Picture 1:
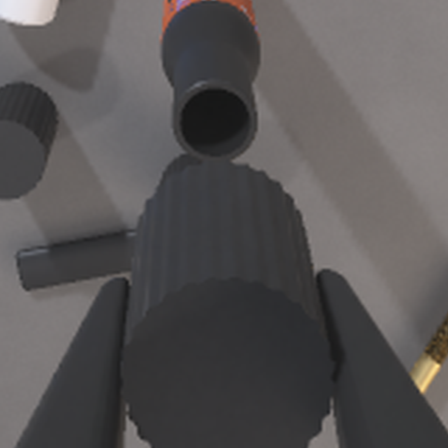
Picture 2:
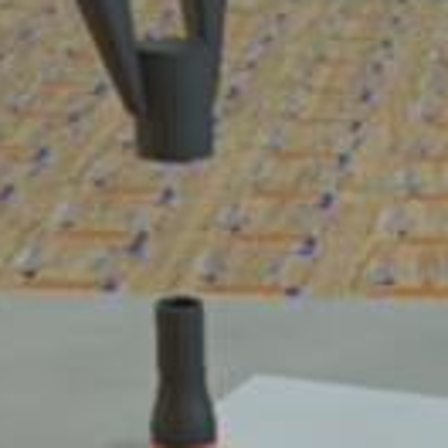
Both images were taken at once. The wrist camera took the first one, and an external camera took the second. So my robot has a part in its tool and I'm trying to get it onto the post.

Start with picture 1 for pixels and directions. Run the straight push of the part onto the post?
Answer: Yes. It's lined up and straight, so slide it straight on.
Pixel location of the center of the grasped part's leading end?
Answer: (220, 243)
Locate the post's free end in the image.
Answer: (215, 122)
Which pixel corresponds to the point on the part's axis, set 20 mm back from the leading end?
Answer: (226, 350)
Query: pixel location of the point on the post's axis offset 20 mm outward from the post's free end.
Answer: (218, 185)
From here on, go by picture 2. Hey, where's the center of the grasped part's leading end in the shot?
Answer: (174, 153)
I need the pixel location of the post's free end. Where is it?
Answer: (179, 302)
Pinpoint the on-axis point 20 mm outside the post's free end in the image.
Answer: (176, 217)
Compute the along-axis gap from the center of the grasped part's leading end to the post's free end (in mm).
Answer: 34.6 mm
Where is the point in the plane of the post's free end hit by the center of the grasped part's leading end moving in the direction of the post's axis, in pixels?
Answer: (180, 302)
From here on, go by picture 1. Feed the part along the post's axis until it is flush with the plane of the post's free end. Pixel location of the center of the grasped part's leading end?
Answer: (213, 121)
